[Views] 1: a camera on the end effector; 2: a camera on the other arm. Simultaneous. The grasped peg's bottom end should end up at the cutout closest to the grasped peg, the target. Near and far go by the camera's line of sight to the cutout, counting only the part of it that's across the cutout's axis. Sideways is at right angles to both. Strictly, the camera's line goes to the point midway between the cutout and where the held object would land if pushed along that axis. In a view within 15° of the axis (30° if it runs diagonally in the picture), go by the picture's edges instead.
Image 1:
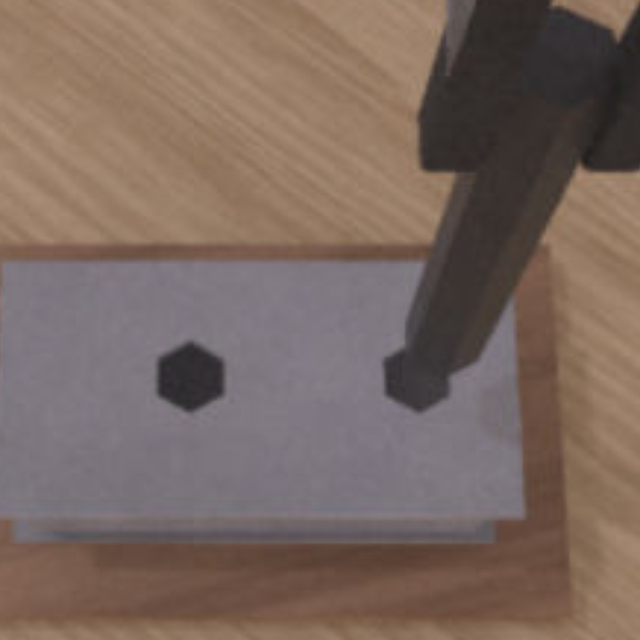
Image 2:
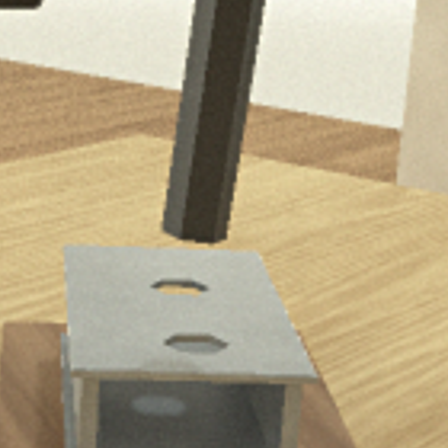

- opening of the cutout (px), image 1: (417, 376)
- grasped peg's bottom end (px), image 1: (441, 342)
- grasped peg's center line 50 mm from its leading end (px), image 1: (533, 126)
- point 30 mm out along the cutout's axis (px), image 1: (455, 304)
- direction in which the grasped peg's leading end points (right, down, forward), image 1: [0.00, 0.29, 0.96]
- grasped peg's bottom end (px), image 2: (193, 235)
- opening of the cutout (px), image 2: (196, 343)
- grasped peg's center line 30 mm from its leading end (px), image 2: (220, 61)
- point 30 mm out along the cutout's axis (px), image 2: (206, 177)
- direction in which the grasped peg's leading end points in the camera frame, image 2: [-0.15, 0.91, 0.38]
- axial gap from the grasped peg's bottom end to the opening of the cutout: 20 mm
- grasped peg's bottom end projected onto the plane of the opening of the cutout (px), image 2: (187, 343)
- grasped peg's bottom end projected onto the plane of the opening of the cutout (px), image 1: (417, 386)

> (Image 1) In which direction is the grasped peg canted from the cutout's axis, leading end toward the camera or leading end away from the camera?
toward

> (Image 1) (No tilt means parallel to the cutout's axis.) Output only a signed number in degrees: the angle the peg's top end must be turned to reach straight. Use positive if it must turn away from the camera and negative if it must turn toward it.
-5

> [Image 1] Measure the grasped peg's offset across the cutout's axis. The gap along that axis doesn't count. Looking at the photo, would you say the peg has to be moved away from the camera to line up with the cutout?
Yes

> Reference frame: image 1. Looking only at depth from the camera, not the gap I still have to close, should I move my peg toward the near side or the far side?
Toward the far side.

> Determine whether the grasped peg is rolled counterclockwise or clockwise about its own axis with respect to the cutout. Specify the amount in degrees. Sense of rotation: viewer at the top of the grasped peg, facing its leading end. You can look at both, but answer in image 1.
0°

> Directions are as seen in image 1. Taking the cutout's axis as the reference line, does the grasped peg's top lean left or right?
left

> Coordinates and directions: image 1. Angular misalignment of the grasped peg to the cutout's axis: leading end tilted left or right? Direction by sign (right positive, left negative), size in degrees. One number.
2
